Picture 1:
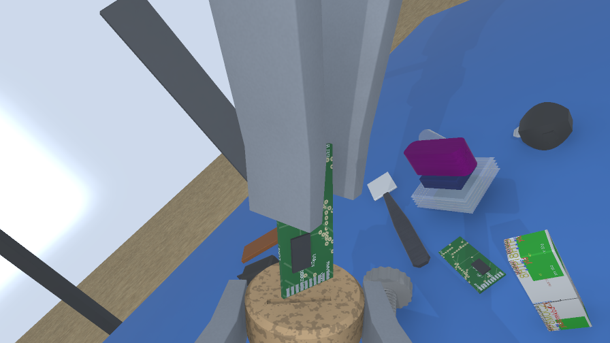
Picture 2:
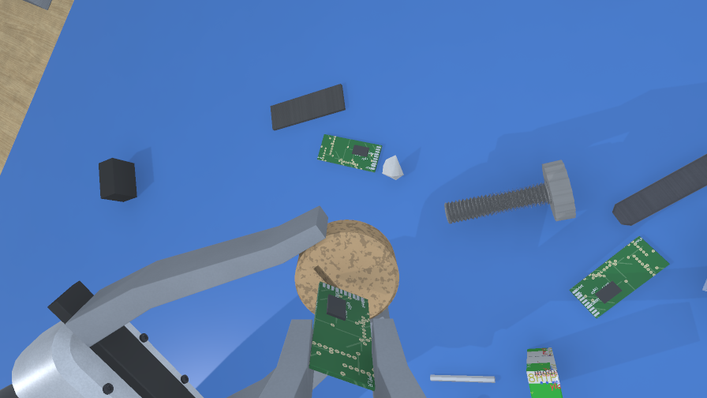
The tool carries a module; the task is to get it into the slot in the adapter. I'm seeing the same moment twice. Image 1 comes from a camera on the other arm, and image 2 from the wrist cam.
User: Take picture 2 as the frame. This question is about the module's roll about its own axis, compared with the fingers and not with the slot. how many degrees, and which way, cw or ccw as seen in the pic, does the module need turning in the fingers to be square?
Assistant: 23° ccw

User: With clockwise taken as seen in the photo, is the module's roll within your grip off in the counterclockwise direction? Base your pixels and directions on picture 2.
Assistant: No

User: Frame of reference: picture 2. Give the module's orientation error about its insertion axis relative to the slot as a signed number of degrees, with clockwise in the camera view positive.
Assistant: -28°

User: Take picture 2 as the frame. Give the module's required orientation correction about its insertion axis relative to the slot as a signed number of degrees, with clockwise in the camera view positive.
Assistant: 28°

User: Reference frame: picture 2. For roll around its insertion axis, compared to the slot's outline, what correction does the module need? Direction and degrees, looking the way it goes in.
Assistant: Clockwise 28°

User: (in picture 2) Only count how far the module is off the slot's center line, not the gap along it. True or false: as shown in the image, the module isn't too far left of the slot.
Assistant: True

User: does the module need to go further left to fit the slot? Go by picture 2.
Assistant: yes

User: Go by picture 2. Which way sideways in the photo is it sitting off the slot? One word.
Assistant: right

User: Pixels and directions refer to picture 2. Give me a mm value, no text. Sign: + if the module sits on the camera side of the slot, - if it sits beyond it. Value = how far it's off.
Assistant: -1

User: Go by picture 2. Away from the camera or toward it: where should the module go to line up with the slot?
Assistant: Toward it

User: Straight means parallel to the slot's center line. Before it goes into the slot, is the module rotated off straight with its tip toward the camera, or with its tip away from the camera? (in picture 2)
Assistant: It's rotated with its tip away from the camera.
